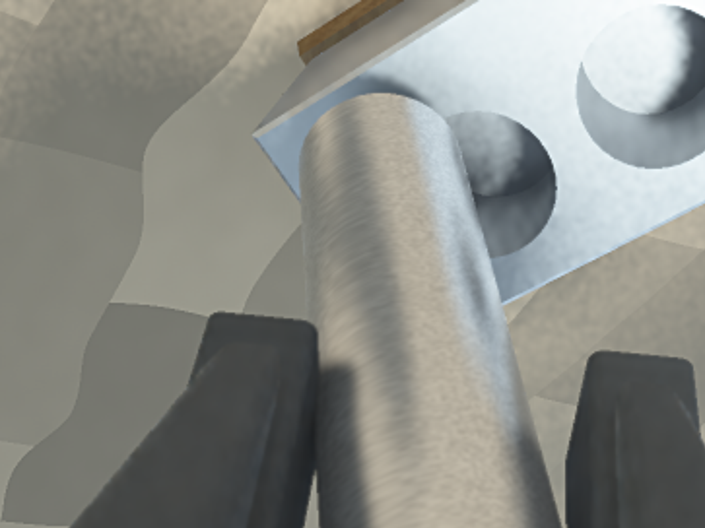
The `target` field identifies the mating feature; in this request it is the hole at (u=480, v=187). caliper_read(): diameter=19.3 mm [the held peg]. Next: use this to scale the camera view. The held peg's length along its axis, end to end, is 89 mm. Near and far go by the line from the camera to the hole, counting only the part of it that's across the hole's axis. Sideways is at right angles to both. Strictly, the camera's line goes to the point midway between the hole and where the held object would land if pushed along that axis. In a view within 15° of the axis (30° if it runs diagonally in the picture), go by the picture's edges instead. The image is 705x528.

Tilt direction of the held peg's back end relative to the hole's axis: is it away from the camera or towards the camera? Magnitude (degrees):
away, 4 deg

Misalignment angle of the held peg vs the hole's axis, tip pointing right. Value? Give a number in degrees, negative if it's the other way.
-16

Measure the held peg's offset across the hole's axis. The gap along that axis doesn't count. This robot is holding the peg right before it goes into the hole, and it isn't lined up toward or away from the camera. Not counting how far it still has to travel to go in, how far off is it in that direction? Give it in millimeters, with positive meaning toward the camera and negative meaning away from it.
+1.3 mm

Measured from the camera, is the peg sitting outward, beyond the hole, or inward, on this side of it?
Inward

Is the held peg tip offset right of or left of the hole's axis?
left
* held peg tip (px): (381, 170)
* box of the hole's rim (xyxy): [404, 111, 556, 257]
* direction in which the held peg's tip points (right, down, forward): [-0.17, -0.69, 0.71]
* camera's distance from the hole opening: 14.7 cm
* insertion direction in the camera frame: [0.07, -0.57, 0.82]

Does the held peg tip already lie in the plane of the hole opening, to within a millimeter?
no
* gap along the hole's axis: 10.2 mm
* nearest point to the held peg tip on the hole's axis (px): (472, 218)
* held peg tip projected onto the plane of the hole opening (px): (394, 142)
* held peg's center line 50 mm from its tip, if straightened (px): (279, 386)
